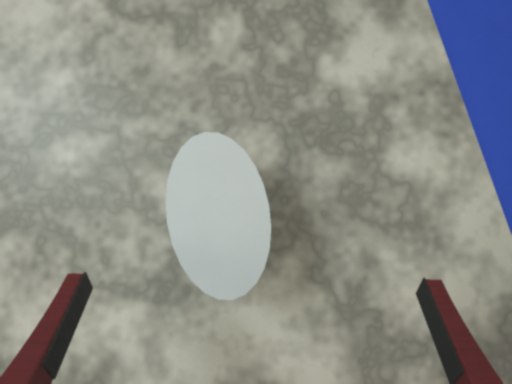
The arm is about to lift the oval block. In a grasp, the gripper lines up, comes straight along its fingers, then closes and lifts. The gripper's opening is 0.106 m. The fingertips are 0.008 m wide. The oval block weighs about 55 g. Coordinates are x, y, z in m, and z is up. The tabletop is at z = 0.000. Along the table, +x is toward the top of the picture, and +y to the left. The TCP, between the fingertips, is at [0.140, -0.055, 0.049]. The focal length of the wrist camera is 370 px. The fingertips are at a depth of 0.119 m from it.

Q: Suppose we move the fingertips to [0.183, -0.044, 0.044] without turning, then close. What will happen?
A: The fingers miss it, and close on air.
